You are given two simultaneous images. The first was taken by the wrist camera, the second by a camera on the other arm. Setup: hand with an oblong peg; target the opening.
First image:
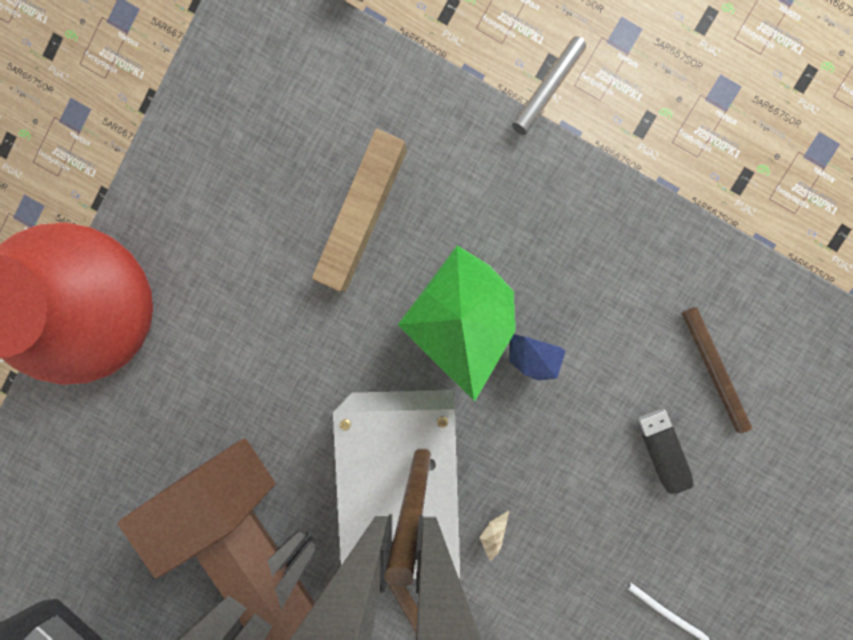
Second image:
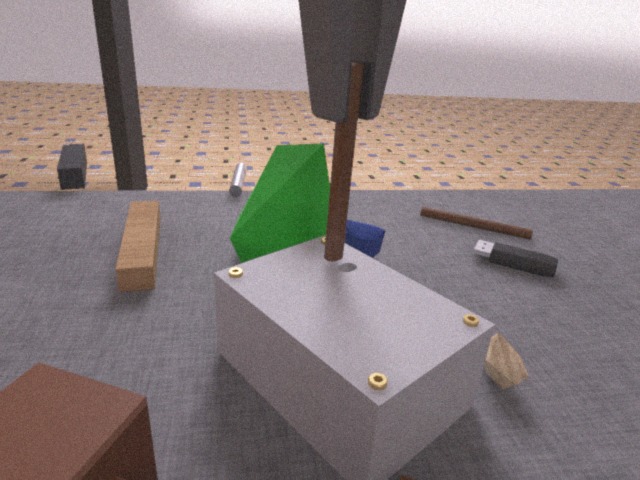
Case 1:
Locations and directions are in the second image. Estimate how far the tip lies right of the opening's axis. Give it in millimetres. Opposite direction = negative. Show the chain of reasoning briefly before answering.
Tip at x=333, y=256, opening at x=347, y=267
Gap along the axis ≈ 2.4 mm
Pushed straight in, it lands at x=333, y=262
Its miss has a component of 14.5 px left
Scale that way ≈ 2.65 px/mm
Offset = 14.5 / 2.65 = 5.5 mm
Final answer: -5.5
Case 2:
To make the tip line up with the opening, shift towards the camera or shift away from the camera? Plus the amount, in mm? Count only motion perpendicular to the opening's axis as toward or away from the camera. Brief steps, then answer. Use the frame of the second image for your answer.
The second image: tip at x=333, y=256, opening at x=347, y=267
The first image: tip at x=422, y=454, opening at x=427, y=464
Let g be the gap along the axis, d the offset away from the second image's camera, and s the offset to the right in the second image
s ≈ -5.5 mm
In the second image it looks 3.4 mm out along the axis: 0.87 g + 0.49 d + 0.01 s = 3.4
In the first image it looks -4.0 mm out along the axis: 0.42 g - 0.72 d + 0.56 s = -4.0
Solving: g = 2.4 mm, d = 2.7 mm
Final answer: 2.7 mm towards
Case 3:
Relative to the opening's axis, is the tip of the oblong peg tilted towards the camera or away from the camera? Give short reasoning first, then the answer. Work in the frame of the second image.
Tip at x=333, y=256
50 mm back along its center line: x=346, y=126
If it were straight, that would be at x=344, y=124
The difference has a component of 1.9 px towards the camera
At about 0.69 px/mm, that's 1.9 / 0.69 = 2.8 mm
Its tail end leans asin(2.8 / 50) = 3° that way, so its tip points away from the camera
Final answer: away
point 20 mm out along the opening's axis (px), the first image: x=424, y=486
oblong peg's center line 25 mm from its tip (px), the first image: x=416, y=485
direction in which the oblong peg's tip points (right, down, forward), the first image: [0.05, -0.11, 0.99]
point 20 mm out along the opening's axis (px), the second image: x=351, y=218
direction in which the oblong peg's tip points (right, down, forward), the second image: [-0.07, 0.87, 0.49]
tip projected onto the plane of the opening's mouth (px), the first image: x=422, y=452
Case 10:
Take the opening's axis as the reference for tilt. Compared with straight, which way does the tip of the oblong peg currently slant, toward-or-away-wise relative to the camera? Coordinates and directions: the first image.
Toward the camera
